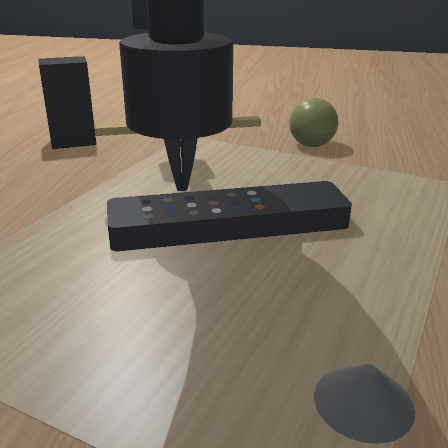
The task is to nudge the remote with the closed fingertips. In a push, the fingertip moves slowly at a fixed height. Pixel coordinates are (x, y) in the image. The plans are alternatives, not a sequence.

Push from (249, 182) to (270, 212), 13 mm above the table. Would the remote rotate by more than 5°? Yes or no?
Yes

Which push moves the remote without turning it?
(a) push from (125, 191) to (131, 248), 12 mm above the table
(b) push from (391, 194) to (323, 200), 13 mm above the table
(b)

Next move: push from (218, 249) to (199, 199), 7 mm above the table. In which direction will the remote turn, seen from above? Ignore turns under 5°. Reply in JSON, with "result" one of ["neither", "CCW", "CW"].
{"result": "CW"}

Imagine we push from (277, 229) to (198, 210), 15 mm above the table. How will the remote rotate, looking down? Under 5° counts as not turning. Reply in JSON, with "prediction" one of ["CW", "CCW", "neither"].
{"prediction": "CW"}

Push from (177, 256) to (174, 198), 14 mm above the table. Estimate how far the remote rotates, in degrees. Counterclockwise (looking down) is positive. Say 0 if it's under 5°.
-28

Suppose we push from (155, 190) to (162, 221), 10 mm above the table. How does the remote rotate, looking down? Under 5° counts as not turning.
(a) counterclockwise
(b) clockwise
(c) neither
a

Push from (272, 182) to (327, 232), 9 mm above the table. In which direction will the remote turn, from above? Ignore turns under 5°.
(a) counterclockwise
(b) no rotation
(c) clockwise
c

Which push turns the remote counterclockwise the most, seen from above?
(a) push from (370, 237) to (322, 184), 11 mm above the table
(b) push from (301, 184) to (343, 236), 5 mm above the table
(a)
